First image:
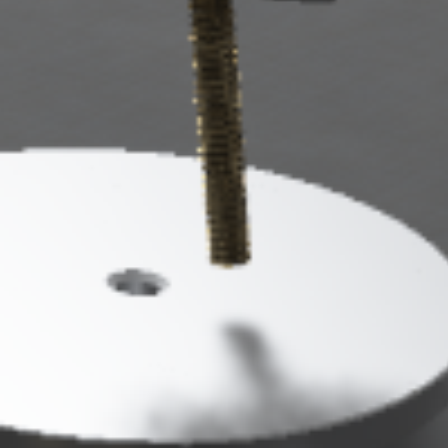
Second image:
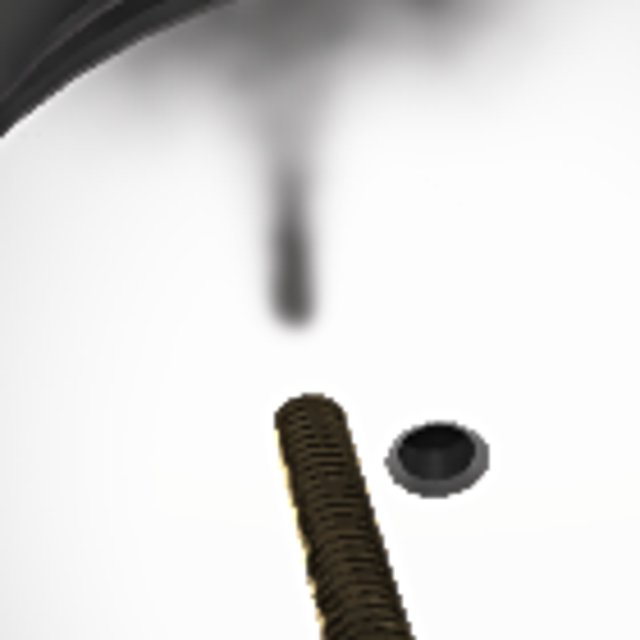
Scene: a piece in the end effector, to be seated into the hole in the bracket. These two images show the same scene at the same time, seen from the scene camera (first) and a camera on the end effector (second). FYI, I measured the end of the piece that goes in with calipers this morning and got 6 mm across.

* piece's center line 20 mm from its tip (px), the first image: x=219, y=117
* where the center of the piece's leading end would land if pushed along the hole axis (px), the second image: x=307, y=372

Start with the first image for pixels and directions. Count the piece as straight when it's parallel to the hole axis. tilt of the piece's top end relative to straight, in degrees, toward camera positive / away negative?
-1.8°

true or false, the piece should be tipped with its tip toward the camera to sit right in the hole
false

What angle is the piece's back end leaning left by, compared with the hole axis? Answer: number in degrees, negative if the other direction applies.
7.6

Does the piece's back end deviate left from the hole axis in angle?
yes
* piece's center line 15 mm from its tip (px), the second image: x=338, y=533
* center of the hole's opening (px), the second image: x=438, y=460
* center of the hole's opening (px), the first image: x=137, y=282
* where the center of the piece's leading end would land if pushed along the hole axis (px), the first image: x=226, y=311

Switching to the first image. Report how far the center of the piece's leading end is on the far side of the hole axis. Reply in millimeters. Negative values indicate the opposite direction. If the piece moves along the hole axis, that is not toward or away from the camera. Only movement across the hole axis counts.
-7
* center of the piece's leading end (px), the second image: x=308, y=419

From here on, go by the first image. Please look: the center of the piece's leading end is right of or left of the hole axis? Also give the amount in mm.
12 mm right
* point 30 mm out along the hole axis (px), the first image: x=149, y=73
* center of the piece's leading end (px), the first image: x=230, y=260
